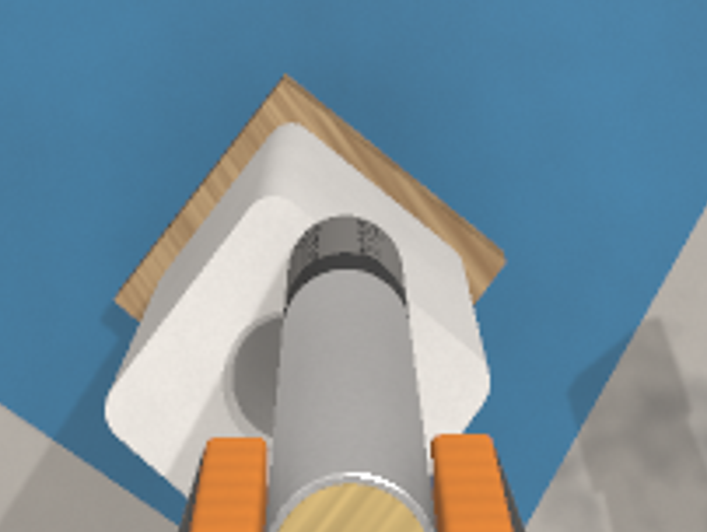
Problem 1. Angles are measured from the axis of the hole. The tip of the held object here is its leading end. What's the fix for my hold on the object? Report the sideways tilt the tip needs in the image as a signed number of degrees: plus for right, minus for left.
2°
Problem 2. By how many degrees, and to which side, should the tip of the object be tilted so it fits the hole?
2° to the right
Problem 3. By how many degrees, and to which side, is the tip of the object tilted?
2° to the left
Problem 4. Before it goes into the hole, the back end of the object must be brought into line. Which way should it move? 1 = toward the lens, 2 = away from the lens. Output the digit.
1
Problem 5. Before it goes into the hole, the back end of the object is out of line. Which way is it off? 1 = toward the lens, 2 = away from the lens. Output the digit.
2
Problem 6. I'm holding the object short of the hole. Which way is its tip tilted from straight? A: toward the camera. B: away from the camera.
A
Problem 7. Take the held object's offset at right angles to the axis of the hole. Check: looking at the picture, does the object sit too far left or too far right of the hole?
Too far right
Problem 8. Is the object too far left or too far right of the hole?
right
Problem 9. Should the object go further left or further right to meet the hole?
left
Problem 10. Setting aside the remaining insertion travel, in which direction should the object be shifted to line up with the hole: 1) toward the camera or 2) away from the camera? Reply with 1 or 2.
2
